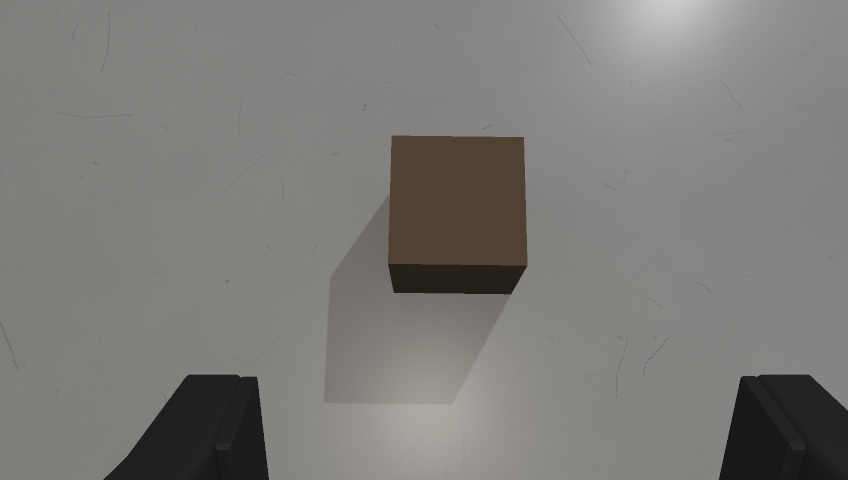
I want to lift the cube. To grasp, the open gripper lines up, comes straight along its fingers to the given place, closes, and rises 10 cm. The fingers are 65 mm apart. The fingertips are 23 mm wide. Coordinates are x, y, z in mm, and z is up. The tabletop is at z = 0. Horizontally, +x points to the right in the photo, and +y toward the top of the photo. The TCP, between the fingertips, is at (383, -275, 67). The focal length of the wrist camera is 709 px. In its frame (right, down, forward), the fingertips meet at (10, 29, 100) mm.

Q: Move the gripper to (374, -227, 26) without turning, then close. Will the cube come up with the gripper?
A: Yes

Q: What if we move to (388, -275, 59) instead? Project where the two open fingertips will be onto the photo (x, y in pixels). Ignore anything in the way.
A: (306, 443) and (732, 443)

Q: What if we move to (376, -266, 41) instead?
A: (261, 393) and (622, 393)
